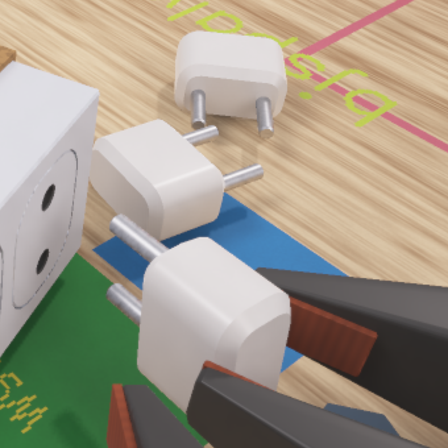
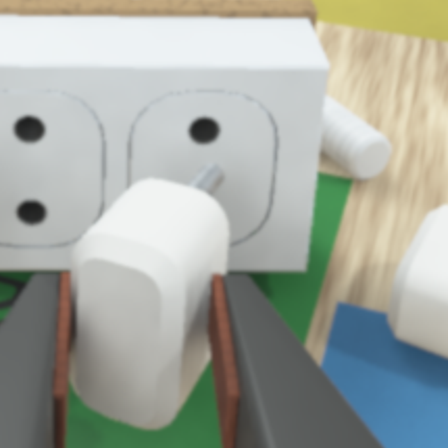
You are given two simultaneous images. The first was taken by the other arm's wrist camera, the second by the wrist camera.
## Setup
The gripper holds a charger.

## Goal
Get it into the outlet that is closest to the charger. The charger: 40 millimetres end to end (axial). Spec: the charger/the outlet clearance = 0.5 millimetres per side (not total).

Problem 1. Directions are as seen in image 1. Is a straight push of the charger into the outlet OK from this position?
No. Tilt the charger's rear end 14 degrees toward the top of the picture and 22 degrees to the far side, pivoting on its tip. Then push it straight in.
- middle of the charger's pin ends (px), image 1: (114, 257)
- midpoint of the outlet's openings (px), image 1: (45, 230)
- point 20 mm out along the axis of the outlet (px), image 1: (130, 265)
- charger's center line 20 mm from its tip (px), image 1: (181, 312)
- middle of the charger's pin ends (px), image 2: (210, 220)
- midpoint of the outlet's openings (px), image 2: (201, 173)
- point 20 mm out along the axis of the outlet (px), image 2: (211, 234)
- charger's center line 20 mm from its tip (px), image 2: (168, 275)
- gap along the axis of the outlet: 16 mm
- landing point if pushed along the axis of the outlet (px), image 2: (202, 171)
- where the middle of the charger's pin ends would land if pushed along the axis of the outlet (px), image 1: (45, 229)
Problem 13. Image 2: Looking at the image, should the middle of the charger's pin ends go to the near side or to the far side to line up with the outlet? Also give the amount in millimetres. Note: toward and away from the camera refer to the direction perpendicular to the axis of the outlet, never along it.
0 mm
